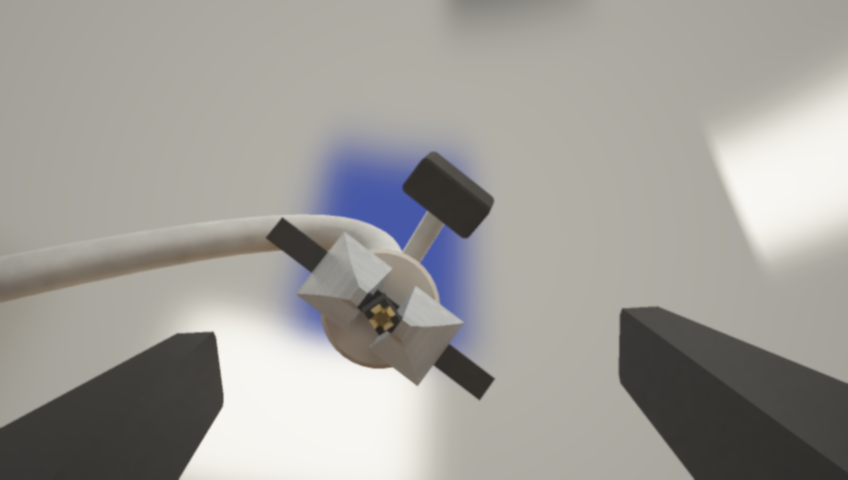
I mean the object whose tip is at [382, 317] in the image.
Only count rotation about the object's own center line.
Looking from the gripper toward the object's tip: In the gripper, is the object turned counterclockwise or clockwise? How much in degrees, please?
counterclockwise, 19°
